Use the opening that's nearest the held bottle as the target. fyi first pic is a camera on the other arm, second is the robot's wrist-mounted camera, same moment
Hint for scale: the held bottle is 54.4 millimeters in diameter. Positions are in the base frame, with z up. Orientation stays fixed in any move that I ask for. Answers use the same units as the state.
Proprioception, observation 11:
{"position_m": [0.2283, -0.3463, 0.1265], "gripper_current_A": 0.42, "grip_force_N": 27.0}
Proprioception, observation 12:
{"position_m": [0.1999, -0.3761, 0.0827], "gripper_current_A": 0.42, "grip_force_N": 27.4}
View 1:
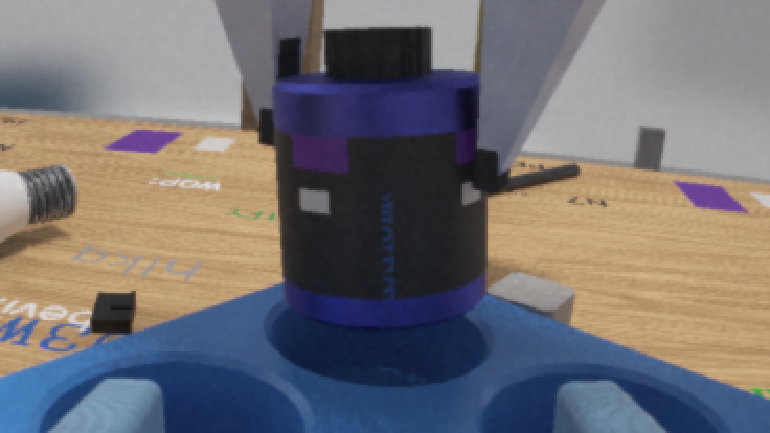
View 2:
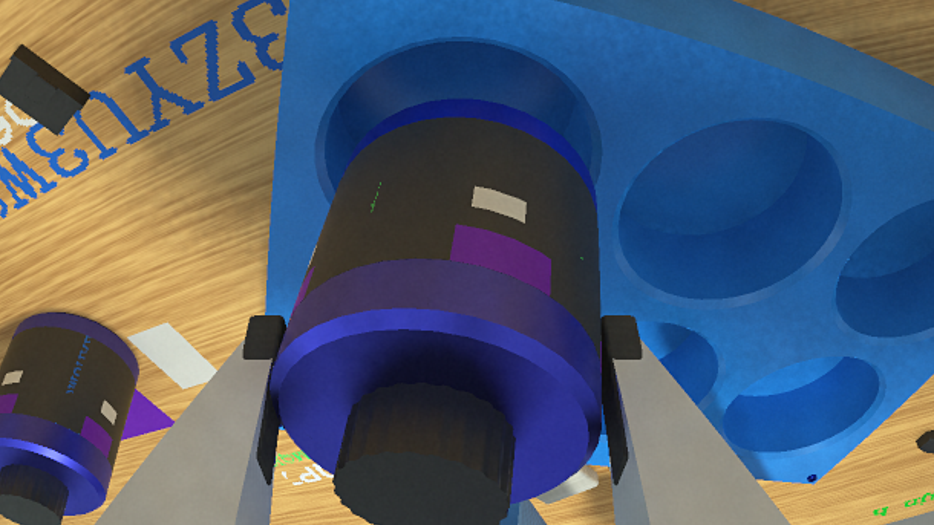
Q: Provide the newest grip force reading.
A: 27.4 N

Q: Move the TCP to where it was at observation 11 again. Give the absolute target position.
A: [0.2283, -0.3463, 0.1265]

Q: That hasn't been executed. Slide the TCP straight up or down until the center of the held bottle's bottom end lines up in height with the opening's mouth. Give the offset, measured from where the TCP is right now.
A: [0.0000, 0.0000, -0.0111]

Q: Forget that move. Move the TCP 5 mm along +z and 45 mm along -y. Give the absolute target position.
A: [0.1999, -0.4211, 0.0877]
